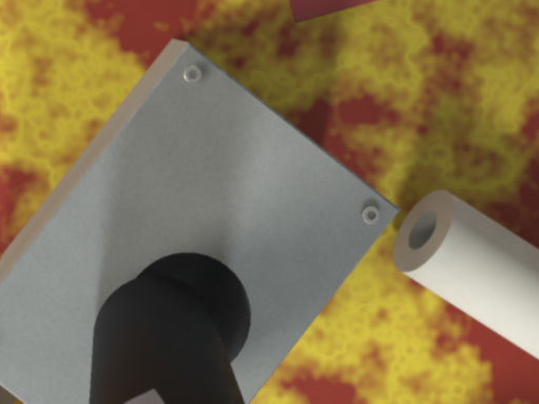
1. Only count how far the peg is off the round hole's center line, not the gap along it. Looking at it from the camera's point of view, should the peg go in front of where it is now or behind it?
front
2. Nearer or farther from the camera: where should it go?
nearer
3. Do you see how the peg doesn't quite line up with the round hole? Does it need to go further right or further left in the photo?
It needs to go further right.
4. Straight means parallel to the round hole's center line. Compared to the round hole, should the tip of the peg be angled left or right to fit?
Right.
